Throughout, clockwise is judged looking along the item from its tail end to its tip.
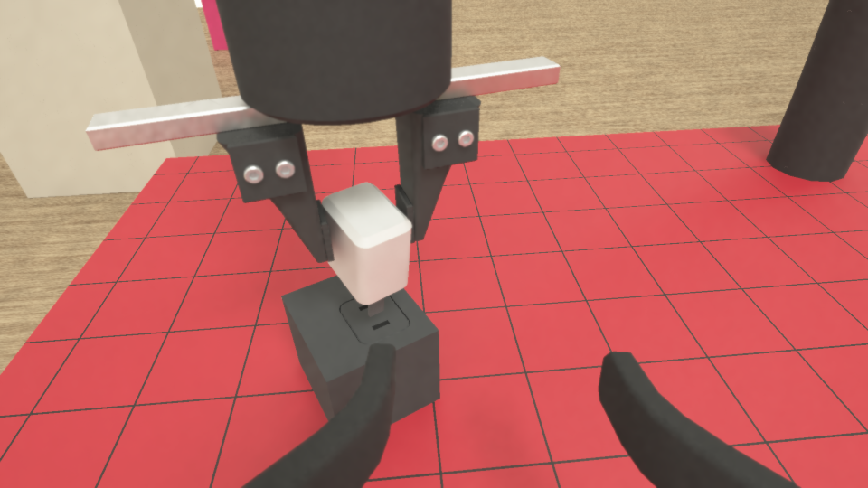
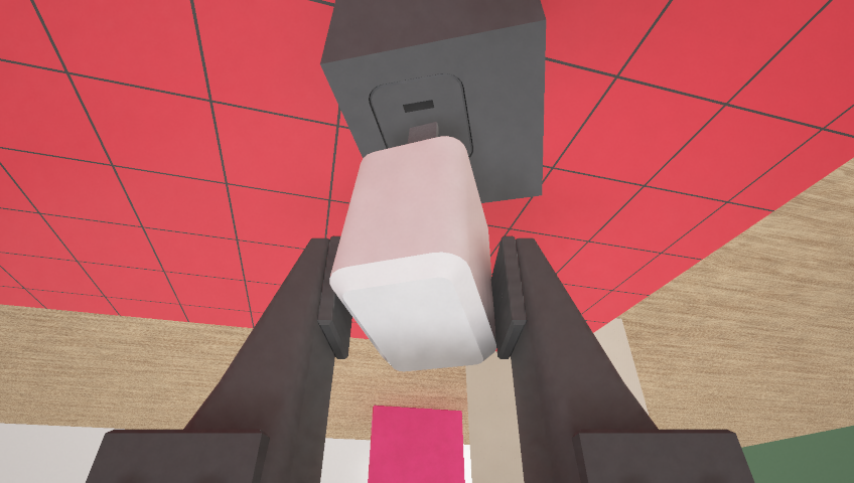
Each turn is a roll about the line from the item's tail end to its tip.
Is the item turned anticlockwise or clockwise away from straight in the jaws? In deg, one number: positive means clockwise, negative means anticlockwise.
-16.8

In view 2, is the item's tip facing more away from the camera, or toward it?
Away
